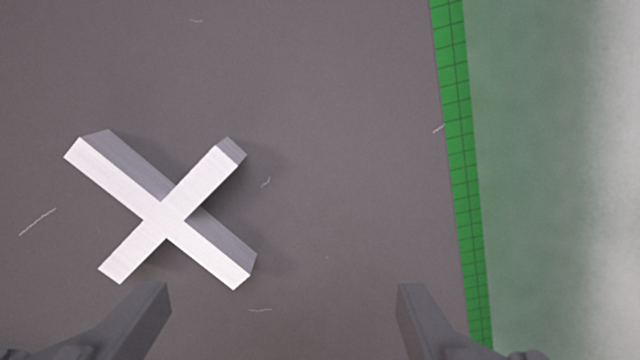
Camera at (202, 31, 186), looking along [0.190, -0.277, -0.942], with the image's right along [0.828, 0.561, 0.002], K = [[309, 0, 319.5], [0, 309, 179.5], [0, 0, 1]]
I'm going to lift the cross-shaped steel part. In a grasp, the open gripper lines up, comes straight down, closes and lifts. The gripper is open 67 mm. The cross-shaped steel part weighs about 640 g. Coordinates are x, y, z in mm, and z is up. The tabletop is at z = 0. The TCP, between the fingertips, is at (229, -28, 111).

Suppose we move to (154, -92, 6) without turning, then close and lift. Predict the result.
A finger hits the cross-shaped steel part on the way in.

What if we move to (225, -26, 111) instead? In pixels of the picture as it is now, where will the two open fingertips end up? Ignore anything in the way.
(159, 286) and (389, 288)

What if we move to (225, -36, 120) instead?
(133, 332) and (376, 333)

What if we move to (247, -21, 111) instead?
(236, 310) and (458, 311)
